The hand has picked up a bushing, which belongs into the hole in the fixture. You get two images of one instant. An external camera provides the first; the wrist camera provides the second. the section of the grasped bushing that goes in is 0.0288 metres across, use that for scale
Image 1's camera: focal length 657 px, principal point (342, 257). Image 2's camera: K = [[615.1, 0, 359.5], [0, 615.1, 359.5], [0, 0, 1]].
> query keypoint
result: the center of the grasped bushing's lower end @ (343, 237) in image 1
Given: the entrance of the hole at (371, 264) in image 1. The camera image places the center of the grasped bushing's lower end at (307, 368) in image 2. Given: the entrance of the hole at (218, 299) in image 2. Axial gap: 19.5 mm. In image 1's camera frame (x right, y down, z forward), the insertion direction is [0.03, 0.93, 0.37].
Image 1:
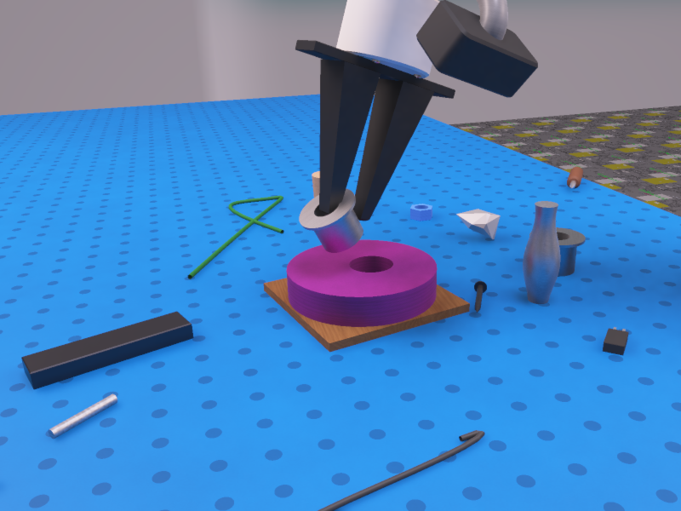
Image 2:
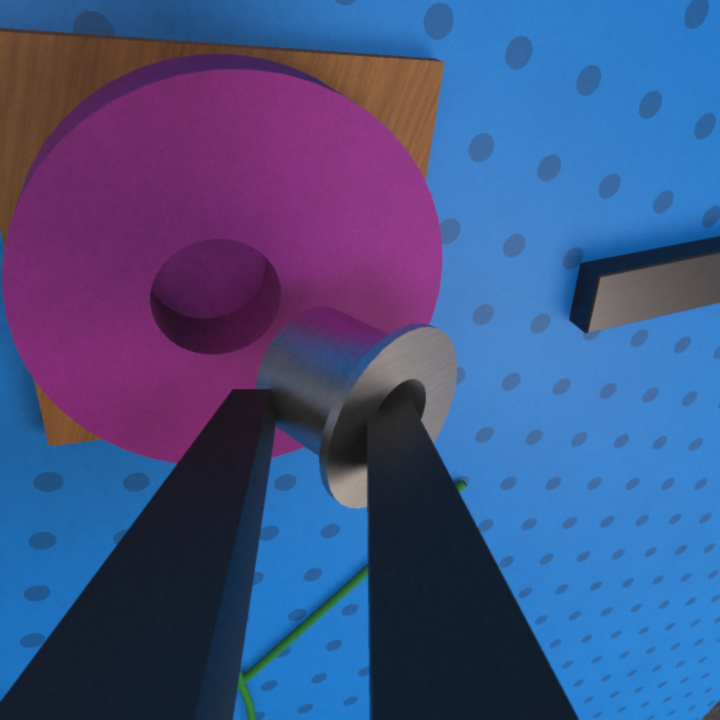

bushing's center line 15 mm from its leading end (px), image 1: (333, 220)
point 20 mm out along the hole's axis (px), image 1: (370, 235)
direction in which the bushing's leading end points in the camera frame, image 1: [0.41, 0.71, 0.57]
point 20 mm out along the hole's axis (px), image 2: (232, 344)
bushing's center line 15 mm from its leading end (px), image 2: (356, 396)
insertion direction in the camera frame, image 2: [-0.33, -0.53, 0.78]
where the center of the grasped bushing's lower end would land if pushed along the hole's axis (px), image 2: (286, 324)
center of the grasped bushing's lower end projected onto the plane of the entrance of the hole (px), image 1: (344, 265)
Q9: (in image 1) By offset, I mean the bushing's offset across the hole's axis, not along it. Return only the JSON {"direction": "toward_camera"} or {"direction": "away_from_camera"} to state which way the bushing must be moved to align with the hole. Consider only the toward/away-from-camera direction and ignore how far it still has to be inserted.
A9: {"direction": "away_from_camera"}
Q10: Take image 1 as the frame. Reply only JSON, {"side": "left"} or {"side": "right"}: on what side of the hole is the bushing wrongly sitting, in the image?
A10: {"side": "left"}
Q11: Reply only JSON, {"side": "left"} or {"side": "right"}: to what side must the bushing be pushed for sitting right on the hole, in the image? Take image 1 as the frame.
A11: {"side": "right"}
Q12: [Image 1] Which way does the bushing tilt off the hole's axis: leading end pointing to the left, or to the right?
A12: right
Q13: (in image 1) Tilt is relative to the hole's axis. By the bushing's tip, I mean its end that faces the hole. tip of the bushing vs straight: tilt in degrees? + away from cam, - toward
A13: +17°
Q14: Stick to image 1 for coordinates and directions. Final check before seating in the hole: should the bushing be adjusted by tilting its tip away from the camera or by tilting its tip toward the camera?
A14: It should be adjusted by tilting its tip 17° toward the camera.
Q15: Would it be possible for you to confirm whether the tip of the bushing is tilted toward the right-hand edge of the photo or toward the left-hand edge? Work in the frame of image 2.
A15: It is tilted toward the left-hand edge.
